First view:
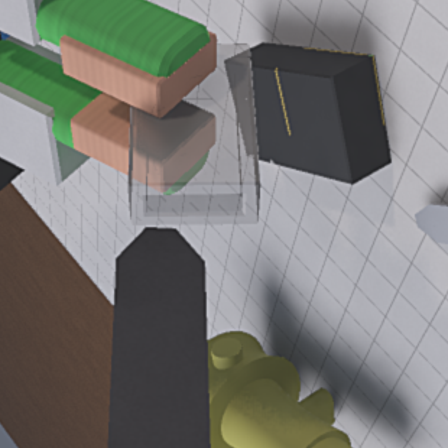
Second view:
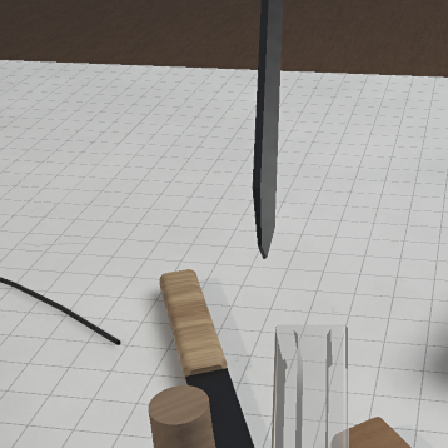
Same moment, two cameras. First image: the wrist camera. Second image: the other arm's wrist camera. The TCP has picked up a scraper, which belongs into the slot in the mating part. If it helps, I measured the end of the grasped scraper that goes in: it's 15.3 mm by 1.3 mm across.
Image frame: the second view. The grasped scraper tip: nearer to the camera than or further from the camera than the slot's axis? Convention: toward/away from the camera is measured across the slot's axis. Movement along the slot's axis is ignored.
Nearer

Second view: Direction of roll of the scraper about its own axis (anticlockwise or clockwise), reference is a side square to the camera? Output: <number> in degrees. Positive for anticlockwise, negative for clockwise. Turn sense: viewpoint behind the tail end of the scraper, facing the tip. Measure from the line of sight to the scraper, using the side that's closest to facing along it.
-10.5

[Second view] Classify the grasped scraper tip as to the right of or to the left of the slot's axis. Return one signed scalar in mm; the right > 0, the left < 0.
-9

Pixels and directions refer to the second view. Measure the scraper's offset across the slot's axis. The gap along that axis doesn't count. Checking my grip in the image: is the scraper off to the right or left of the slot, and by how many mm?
Left, 9 mm

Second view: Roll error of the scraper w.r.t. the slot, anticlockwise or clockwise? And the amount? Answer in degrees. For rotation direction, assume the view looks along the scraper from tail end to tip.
Clockwise, 4.5°
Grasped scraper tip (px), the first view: (160, 228)
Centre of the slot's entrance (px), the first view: (194, 205)
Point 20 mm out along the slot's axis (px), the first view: (196, 283)
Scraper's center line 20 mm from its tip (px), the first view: (160, 316)
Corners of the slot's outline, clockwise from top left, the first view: (145, 197), (242, 196), (241, 213), (146, 214)
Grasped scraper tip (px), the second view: (262, 252)
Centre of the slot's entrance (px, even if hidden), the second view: (314, 348)
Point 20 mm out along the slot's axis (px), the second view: (315, 238)
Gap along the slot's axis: 15 mm
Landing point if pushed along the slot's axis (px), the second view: (258, 337)
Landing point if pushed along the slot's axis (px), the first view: (161, 171)

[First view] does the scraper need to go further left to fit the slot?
no

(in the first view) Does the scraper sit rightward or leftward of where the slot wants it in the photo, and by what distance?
Leftward, 6 mm
